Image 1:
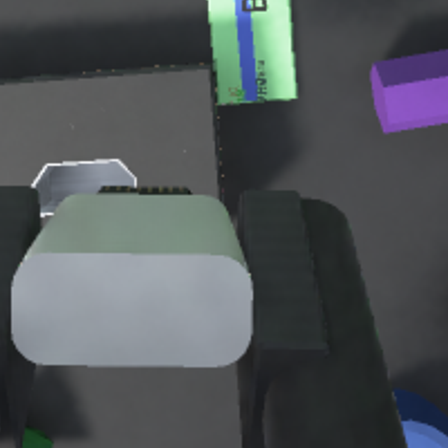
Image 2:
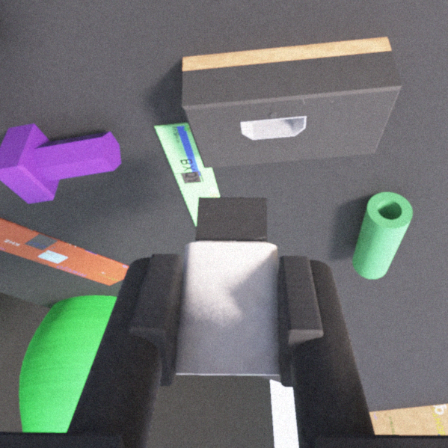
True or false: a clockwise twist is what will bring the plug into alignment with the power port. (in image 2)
False

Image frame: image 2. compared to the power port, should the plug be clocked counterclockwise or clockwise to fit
counterclockwise

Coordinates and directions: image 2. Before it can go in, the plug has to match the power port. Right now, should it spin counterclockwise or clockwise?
counterclockwise

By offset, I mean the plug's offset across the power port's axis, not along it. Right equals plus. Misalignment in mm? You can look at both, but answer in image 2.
-13.8 mm

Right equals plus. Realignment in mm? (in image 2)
13.8 mm

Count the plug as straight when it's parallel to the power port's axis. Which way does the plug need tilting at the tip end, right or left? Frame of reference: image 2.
Left

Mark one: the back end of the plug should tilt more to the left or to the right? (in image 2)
right

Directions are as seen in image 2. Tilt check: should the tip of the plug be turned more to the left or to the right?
left
